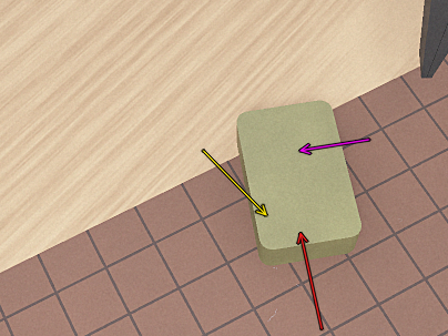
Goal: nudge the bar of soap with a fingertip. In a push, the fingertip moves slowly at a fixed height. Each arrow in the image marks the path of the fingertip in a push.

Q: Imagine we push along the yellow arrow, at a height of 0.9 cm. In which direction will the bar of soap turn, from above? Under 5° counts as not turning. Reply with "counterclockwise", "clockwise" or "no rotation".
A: counterclockwise
